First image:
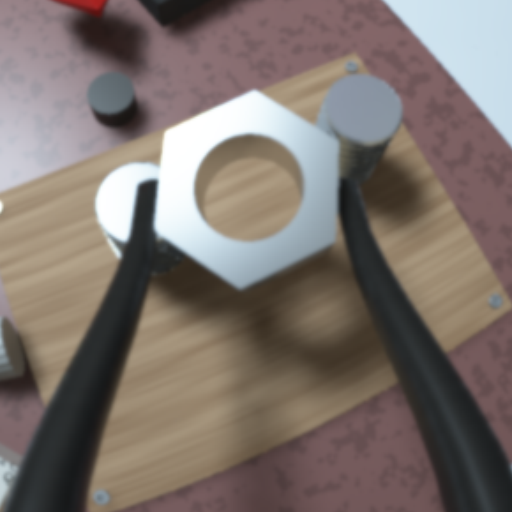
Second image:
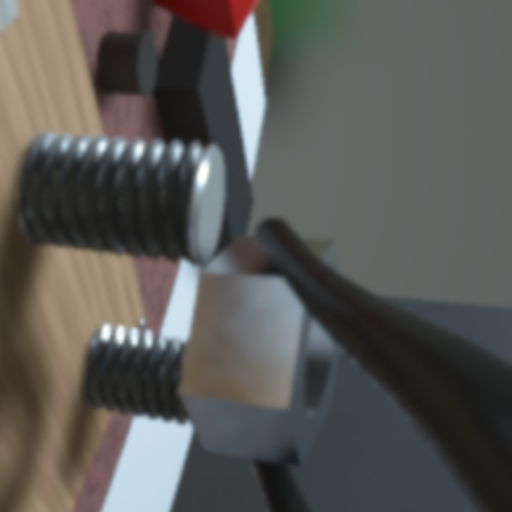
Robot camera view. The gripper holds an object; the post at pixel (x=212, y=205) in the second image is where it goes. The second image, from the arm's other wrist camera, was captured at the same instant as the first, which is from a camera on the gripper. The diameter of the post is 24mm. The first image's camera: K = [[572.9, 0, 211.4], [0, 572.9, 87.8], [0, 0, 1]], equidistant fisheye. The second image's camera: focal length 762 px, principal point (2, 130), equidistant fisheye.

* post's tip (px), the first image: (139, 202)
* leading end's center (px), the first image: (252, 204)
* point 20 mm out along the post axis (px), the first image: (129, 172)
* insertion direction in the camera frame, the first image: [0.00, 0.51, 0.86]
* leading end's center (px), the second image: (222, 341)
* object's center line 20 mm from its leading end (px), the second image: (318, 352)
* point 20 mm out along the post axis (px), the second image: (317, 215)
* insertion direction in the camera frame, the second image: [-0.88, -0.07, 0.47]
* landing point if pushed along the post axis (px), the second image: (205, 339)
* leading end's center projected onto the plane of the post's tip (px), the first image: (251, 209)
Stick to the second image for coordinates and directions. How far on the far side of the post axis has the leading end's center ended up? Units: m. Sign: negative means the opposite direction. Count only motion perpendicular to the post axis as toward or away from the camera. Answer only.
0.012
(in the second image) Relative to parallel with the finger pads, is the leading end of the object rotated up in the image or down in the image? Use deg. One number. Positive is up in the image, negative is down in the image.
-6.5
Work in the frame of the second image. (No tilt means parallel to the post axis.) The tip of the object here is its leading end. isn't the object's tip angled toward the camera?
no
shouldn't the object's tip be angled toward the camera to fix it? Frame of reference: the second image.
yes
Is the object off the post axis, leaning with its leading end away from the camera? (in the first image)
yes
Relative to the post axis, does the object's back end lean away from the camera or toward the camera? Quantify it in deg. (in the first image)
toward, 7.0°
